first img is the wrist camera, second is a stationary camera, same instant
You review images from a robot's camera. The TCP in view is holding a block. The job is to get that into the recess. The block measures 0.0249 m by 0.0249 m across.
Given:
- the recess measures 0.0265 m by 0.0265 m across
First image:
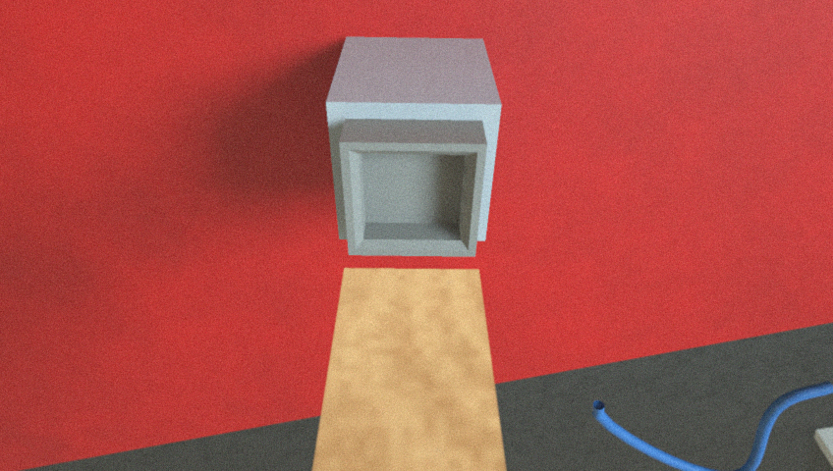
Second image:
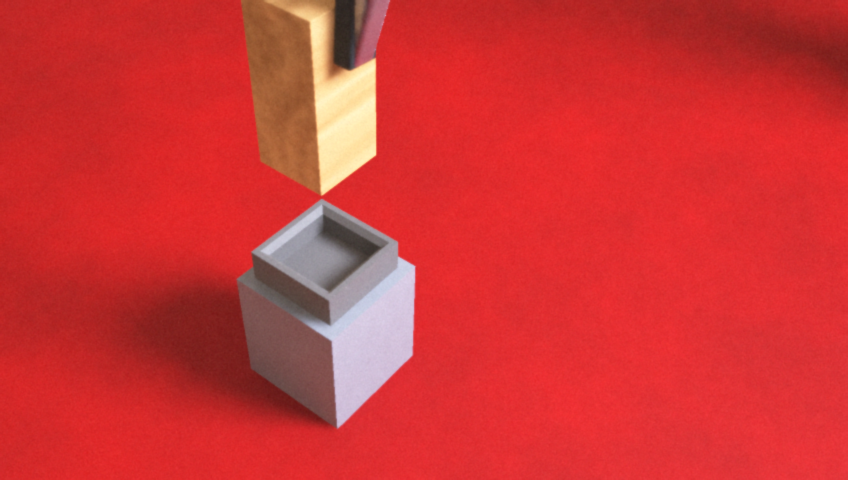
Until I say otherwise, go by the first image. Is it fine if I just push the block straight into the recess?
Yes. It's lined up and straight, so slide it straight in.
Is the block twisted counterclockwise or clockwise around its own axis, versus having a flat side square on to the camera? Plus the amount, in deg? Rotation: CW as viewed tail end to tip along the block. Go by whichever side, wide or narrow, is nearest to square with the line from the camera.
0 degrees
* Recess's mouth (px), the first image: [412, 204]
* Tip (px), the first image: [411, 314]
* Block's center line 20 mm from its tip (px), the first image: [410, 401]
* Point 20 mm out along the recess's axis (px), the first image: [411, 254]
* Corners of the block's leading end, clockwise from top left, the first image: [344, 267], [478, 269], [468, 355], [352, 354]
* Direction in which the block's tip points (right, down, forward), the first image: [0.00, -0.62, 0.78]
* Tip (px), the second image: [318, 158]
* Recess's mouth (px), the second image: [325, 246]
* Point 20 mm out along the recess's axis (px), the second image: [322, 202]
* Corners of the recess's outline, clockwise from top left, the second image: [268, 250], [322, 209], [380, 243], [328, 287]
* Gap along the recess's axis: 38.1 mm
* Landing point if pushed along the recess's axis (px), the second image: [324, 247]
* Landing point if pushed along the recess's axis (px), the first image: [412, 205]
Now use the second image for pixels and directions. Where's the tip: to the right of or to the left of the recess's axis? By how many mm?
0.2 mm left
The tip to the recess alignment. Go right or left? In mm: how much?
0.2 mm right
